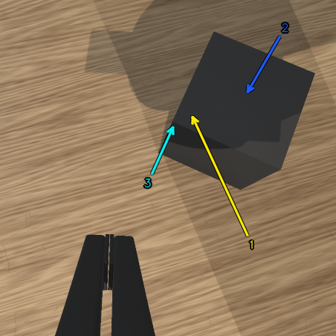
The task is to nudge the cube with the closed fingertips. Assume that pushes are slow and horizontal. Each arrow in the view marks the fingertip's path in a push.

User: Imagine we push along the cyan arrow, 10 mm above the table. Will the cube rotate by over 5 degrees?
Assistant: Yes
